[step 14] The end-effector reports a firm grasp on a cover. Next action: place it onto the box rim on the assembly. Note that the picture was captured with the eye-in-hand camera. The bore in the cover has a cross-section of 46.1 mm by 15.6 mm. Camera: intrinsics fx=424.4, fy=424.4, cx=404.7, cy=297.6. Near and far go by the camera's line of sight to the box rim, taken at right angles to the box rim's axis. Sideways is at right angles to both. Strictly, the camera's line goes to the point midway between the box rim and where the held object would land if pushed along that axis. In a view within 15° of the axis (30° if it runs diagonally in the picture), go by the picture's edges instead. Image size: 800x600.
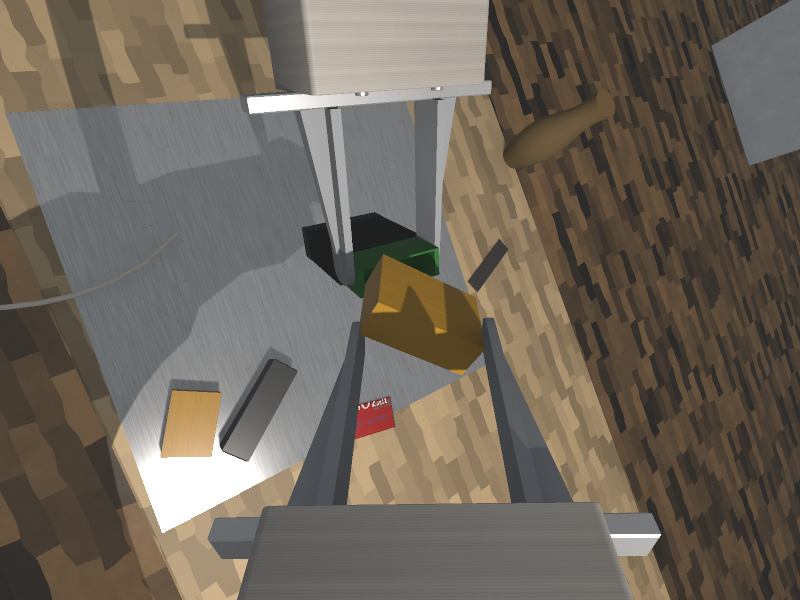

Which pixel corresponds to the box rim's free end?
[401, 272]
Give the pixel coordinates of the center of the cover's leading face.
[421, 290]
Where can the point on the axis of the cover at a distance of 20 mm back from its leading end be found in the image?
[422, 317]
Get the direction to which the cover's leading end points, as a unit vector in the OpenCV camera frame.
[0.01, -0.60, 0.80]
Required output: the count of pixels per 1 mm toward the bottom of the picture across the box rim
2.0
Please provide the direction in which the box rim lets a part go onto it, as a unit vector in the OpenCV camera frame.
[-0.52, -0.38, 0.77]
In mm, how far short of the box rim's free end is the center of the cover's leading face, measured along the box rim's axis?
17.2 mm
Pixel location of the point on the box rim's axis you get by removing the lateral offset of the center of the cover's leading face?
[420, 284]
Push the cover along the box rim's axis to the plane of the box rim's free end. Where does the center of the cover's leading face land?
[402, 277]
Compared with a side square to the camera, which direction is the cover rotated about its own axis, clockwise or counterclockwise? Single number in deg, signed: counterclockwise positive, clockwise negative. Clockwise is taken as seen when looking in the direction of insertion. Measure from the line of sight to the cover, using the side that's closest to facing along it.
-31
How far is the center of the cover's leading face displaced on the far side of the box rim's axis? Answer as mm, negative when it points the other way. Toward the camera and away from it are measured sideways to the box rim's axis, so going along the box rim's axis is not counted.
2.1
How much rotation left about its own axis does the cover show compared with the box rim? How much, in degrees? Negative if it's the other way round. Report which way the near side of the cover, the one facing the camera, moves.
-29
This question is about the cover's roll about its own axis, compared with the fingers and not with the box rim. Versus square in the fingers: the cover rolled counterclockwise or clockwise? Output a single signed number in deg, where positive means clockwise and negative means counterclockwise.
31
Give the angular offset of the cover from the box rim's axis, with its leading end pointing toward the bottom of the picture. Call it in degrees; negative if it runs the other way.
-28
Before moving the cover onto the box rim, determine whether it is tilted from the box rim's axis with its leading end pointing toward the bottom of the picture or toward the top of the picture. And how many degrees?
28° up
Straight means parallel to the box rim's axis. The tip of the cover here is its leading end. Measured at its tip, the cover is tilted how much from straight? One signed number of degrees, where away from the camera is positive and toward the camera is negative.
+19°
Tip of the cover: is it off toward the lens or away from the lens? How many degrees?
Away from the lens, 19°
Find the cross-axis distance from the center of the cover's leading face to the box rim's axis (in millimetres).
2.8
